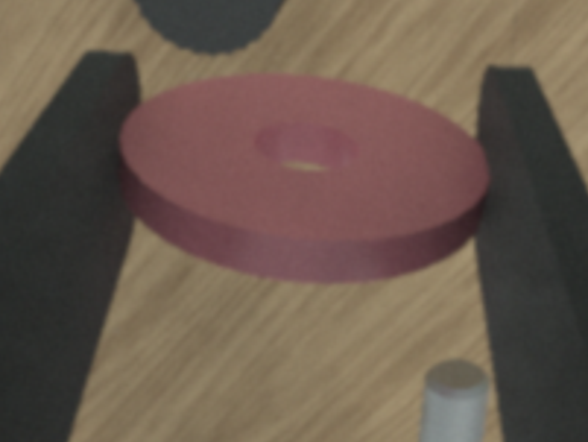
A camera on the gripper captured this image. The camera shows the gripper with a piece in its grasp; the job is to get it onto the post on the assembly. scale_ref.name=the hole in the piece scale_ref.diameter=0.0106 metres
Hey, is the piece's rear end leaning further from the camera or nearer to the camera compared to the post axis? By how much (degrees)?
Further, 0.4°
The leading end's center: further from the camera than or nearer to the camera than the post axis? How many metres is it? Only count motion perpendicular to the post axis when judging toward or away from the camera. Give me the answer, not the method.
Nearer, 0.0034 m
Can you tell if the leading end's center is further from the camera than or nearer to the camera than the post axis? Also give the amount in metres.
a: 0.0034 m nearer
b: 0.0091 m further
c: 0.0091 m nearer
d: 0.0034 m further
a
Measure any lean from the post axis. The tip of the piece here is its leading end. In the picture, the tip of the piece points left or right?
left
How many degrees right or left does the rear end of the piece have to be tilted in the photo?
4.3° left.
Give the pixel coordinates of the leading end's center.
(301, 186)
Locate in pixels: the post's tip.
(458, 374)
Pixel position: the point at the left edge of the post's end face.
(432, 372)
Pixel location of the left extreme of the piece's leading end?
(124, 162)
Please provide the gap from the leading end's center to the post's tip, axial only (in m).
0.0246 m
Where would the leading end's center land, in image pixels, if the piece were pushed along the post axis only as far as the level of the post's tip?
(297, 382)
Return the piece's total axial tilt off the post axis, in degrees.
4.3°
